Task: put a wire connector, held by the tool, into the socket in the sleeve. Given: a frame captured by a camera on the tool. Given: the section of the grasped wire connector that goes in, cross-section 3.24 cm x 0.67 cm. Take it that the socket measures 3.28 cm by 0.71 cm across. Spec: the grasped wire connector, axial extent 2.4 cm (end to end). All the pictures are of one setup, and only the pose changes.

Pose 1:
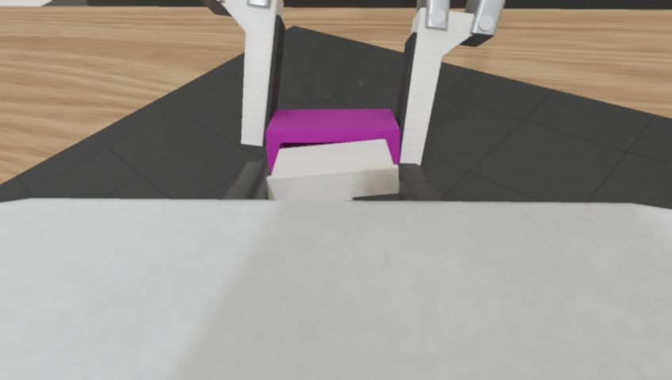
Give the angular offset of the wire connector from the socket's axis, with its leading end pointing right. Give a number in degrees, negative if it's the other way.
0.0

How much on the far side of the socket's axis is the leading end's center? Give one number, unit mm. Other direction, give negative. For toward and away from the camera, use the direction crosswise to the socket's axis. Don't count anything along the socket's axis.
-0.1

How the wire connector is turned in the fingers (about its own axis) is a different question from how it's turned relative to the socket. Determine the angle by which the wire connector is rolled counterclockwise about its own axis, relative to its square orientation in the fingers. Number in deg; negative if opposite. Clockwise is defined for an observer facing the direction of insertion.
6.2

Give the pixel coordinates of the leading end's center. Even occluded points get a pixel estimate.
(333, 154)

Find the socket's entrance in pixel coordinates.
(333, 153)

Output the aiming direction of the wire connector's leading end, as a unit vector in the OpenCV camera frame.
[0.00, -0.42, 0.91]

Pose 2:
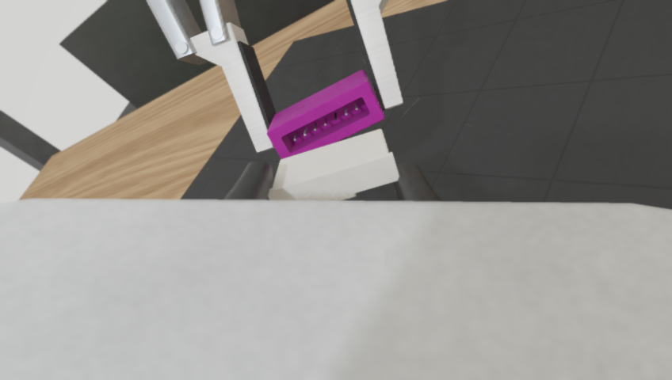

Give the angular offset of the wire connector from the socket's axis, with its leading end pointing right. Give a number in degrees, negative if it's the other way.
0.0

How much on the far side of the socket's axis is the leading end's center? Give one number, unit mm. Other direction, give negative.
0.6

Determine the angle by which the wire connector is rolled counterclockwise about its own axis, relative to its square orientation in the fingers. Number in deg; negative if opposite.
18.6

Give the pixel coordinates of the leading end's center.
(333, 154)

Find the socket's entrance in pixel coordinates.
(325, 125)

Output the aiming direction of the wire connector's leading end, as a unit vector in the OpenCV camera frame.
[0.00, -0.42, 0.91]

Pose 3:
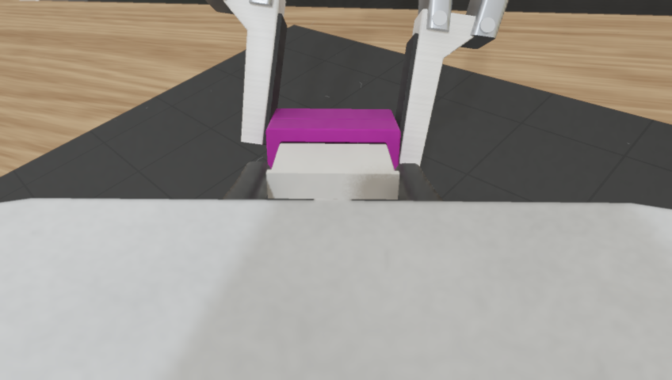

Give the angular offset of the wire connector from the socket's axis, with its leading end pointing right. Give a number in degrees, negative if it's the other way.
0.0

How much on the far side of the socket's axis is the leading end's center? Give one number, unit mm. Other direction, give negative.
0.0

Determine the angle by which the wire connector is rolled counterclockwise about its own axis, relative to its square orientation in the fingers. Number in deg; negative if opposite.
0.0

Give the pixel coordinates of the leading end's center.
(333, 154)

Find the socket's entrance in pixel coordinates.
(333, 152)

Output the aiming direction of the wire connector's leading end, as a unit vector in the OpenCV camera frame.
[0.00, -0.42, 0.91]

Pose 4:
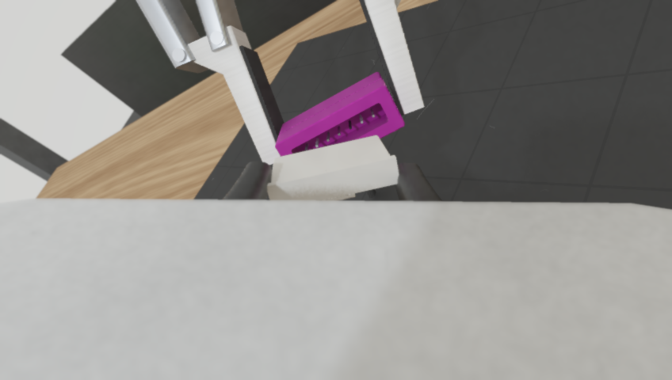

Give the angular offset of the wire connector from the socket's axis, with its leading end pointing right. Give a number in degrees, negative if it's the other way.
-4.5

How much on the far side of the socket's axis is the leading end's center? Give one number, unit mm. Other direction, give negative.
3.2

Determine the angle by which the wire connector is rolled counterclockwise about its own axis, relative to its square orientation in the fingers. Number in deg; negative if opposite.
12.3

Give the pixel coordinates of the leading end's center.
(327, 156)

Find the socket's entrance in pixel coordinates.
(339, 135)

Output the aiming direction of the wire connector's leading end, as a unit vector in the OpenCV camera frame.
[-0.08, -0.37, 0.92]

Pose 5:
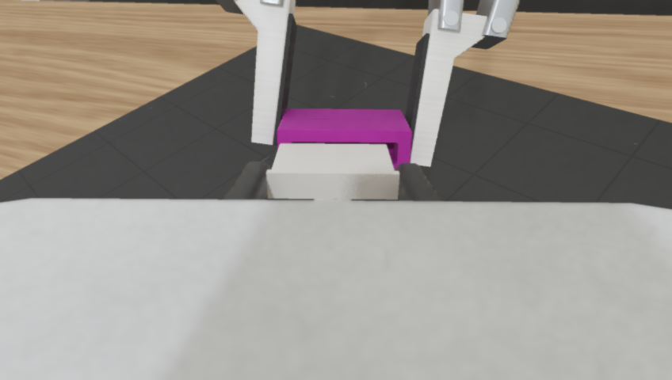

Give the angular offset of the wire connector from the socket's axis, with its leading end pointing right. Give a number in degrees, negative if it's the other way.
0.0

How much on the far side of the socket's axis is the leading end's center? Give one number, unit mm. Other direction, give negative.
-0.1

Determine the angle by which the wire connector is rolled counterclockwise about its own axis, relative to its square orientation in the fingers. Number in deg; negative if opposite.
0.0

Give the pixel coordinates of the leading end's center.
(333, 154)

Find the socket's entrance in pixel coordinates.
(344, 153)

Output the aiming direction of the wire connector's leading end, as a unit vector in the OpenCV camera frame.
[0.00, -0.42, 0.91]

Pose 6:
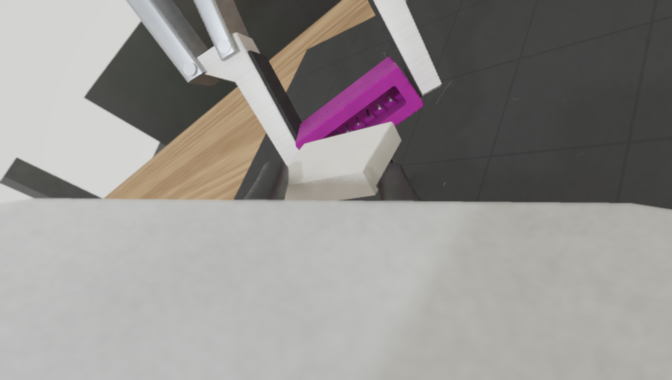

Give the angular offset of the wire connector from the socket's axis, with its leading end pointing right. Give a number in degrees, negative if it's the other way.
26.2

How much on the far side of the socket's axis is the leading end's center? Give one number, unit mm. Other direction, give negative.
1.6

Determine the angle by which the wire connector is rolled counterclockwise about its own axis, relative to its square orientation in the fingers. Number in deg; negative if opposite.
31.0

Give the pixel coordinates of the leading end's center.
(350, 142)

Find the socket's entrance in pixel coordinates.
(358, 125)

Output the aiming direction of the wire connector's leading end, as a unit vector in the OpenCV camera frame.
[0.41, -0.62, 0.67]
